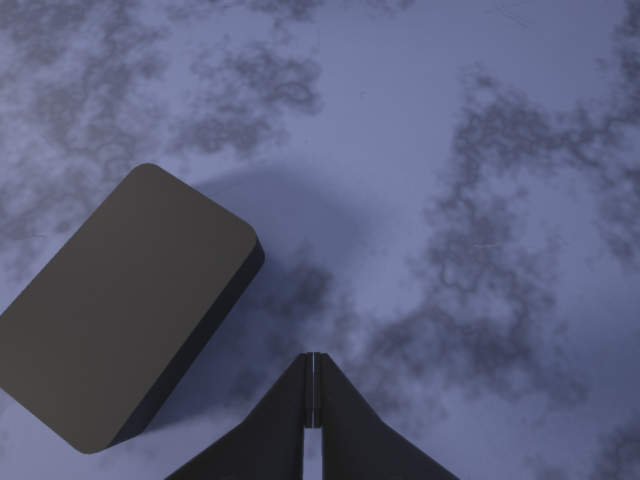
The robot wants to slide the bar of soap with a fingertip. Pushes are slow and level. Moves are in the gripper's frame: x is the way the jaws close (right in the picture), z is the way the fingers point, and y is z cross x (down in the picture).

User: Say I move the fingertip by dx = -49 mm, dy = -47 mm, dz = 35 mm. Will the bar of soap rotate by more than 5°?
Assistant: Yes.

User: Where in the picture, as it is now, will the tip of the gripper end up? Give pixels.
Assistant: (180, 190)

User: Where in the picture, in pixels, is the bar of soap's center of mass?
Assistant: (138, 297)
